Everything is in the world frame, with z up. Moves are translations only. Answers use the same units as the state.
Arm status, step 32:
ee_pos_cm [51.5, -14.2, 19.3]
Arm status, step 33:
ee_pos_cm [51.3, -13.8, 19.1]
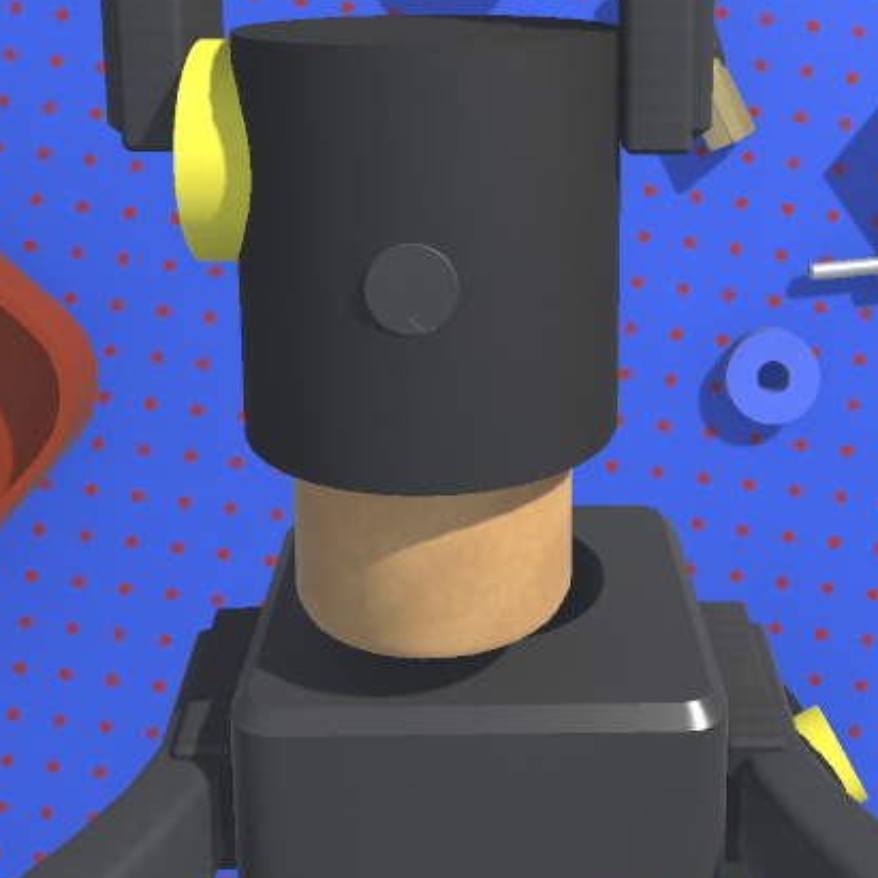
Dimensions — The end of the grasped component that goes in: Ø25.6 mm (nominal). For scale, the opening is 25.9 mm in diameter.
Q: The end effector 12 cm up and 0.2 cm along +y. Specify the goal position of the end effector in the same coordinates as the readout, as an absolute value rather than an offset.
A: [51.3, -13.6, 31.1]
